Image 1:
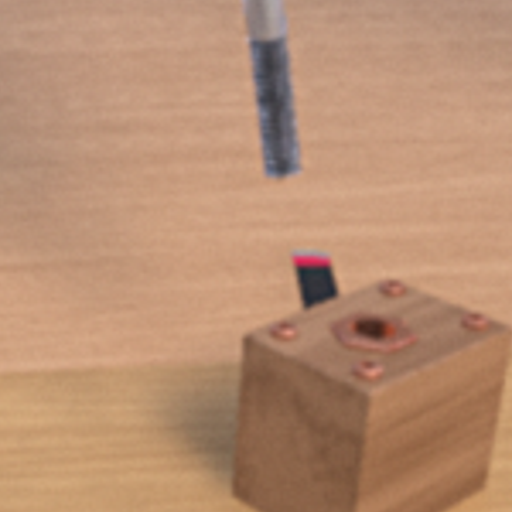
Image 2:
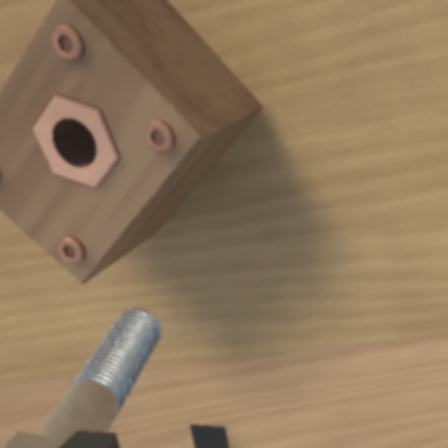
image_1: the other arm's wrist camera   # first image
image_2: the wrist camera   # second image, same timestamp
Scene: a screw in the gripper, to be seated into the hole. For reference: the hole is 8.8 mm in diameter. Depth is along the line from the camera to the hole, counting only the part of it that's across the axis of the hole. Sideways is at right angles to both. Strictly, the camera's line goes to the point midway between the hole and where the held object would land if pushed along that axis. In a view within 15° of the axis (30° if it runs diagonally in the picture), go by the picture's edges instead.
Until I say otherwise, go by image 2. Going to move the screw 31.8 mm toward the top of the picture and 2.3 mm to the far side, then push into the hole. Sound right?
Not yet. Tilt the screw's tail end 5° toward the top of the picture and 9° to the far side, pivoting on its leading end. Then make that move, and guide it straight in.
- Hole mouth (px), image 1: (373, 328)
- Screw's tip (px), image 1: (283, 172)
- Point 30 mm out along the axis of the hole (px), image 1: (392, 179)
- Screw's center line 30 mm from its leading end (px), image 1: (266, 25)
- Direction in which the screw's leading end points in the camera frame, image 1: [0.17, 0.88, 0.45]
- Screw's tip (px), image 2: (139, 327)
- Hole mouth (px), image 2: (74, 143)
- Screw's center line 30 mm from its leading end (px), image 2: (88, 409)
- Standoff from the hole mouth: 21.7 mm
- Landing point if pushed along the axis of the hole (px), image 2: (186, 285)
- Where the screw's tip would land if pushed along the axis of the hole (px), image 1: (275, 270)
